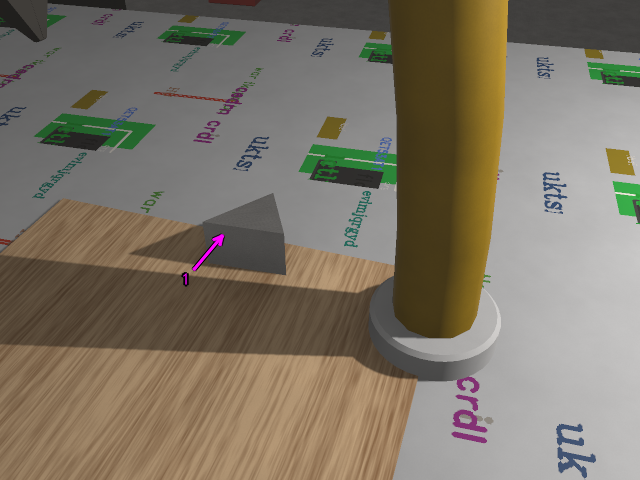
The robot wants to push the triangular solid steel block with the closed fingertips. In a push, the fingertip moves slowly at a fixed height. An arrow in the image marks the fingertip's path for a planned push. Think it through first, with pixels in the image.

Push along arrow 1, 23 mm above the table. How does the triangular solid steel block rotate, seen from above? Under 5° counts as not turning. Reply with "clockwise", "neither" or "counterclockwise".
Center of mass: (255, 236)
Path: (194, 269) to (222, 236)
Looking along the push, its line passes 23 mm left of the center of mass.
Pushing on the left turns it clockwise.
Answer: clockwise
